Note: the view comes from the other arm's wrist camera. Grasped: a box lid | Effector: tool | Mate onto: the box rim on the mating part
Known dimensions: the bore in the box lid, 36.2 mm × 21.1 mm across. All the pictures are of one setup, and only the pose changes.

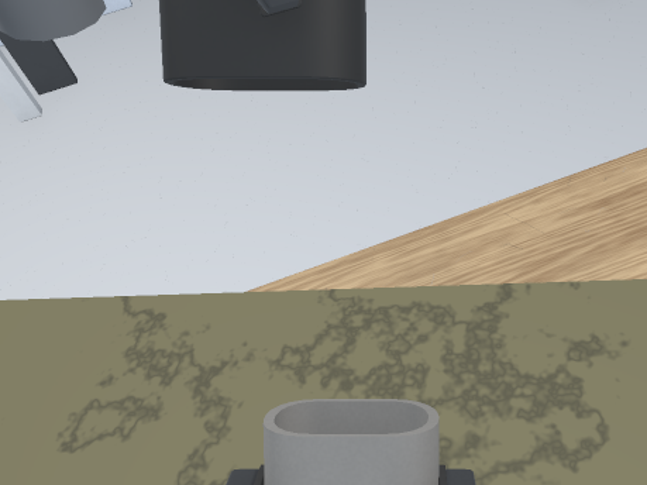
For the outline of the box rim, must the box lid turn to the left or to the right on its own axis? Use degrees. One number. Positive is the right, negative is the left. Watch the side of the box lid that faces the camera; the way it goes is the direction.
2
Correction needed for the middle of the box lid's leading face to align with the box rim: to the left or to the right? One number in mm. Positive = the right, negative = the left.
15.9
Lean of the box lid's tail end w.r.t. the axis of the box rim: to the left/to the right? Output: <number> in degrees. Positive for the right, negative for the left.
0
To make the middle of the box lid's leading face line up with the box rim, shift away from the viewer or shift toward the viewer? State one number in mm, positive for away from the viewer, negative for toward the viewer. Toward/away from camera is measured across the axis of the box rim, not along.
-4.8

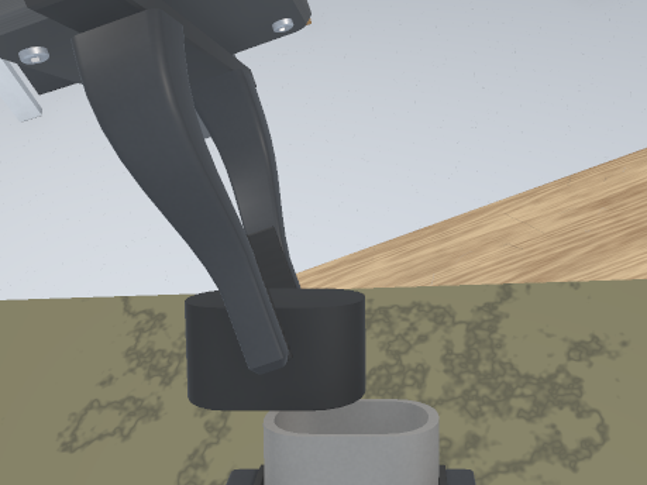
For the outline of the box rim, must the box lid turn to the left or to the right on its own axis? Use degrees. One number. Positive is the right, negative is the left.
0
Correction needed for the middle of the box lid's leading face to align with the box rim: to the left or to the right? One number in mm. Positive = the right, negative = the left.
15.5
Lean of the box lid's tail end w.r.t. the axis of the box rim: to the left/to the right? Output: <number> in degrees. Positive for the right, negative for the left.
0
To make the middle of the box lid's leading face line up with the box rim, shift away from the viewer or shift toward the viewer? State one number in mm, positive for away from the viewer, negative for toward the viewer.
-15.5

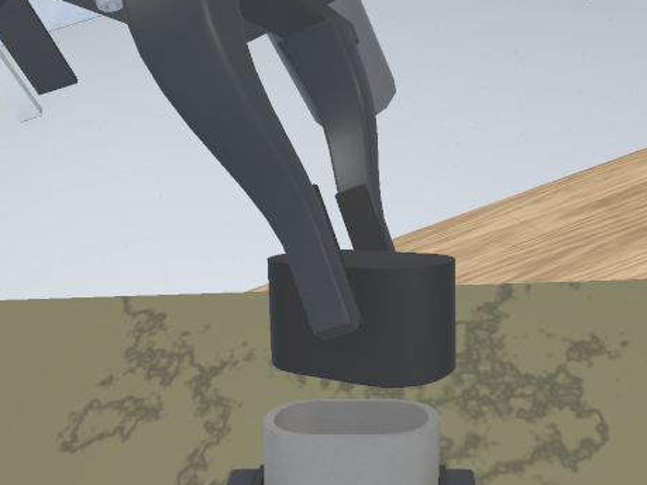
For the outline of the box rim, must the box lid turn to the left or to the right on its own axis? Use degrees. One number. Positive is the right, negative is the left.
29
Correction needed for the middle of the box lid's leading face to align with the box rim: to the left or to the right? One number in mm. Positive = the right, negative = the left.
-2.1
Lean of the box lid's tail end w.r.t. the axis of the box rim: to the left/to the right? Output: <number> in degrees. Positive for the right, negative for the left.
-1
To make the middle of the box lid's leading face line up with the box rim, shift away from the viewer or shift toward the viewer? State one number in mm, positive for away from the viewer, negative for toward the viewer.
-1.1

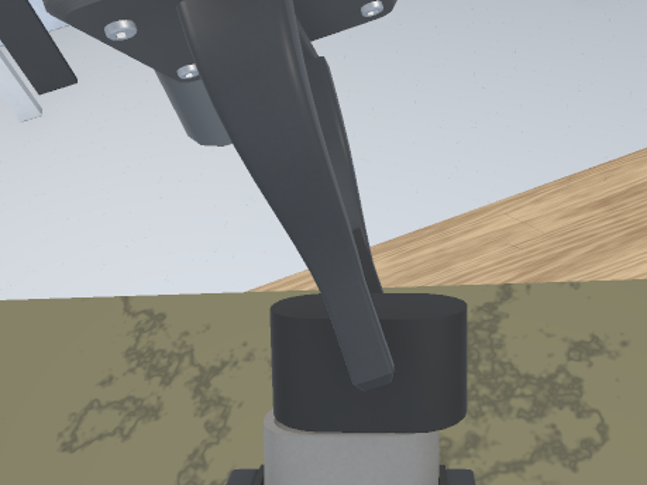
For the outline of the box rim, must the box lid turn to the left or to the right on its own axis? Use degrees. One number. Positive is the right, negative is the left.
3
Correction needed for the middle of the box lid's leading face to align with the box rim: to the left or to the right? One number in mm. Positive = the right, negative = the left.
-3.9
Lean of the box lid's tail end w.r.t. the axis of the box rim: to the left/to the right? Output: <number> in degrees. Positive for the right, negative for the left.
-1

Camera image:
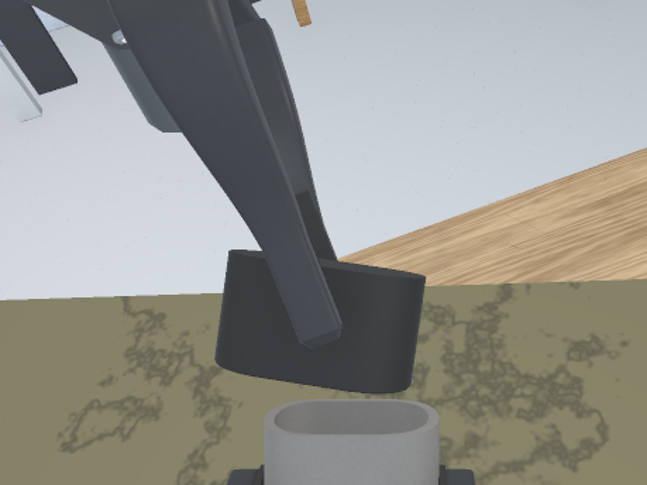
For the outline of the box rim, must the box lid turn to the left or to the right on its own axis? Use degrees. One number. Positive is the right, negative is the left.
4
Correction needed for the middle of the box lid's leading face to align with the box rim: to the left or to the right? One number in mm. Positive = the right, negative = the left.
7.5
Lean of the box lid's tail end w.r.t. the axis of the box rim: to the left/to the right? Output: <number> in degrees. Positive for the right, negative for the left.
8
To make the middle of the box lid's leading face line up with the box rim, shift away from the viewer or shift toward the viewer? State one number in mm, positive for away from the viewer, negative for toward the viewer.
1.0

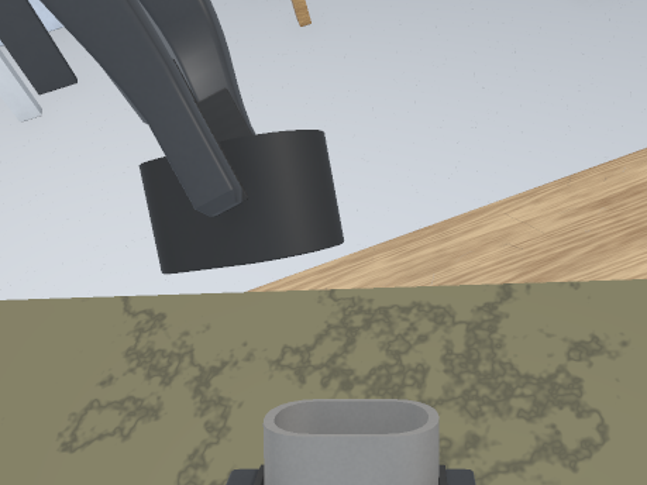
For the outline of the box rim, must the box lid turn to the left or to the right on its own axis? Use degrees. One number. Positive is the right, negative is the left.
30
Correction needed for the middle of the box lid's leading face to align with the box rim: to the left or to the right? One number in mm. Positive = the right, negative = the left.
19.4
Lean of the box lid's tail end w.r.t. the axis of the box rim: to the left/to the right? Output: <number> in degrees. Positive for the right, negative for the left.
-10

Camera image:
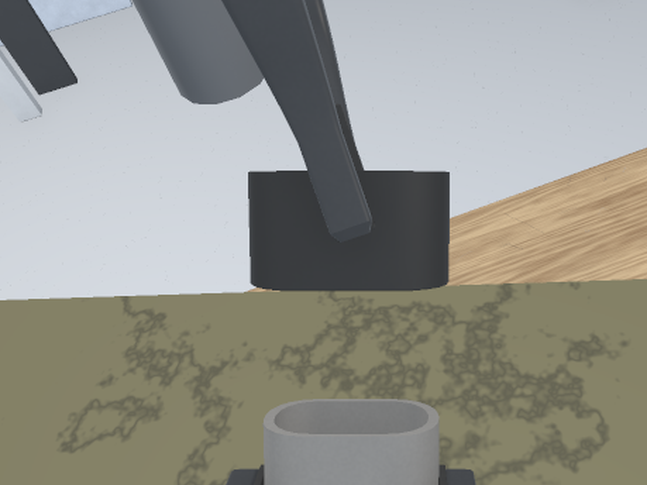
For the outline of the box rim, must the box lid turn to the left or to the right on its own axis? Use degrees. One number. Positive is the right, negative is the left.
0
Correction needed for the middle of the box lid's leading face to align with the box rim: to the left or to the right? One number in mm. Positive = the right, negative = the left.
0.0
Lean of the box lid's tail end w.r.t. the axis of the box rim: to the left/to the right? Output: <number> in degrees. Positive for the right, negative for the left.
0
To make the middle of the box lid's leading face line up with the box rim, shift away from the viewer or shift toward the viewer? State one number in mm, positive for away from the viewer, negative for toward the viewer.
0.0

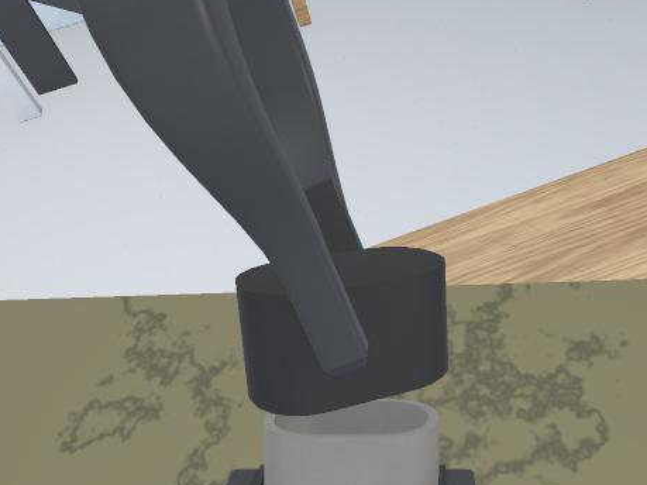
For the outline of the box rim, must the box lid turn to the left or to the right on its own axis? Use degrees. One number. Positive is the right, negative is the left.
-25
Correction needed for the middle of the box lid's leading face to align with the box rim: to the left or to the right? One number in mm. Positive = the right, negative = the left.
0.2
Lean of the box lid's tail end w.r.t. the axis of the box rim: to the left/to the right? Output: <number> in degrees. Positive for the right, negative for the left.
-3
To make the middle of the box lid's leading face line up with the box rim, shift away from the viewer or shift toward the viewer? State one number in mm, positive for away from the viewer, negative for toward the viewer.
5.7
